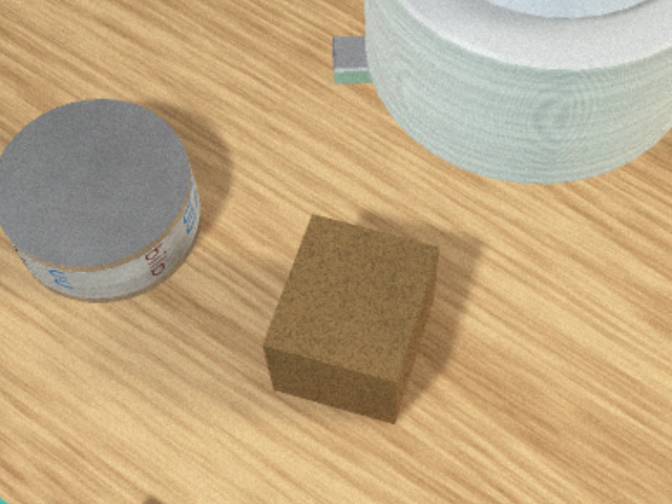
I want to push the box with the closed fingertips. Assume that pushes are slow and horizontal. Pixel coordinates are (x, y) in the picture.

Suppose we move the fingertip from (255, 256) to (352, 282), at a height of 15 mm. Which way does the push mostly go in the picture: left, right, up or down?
right

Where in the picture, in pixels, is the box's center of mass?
(354, 320)

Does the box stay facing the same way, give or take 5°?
No.
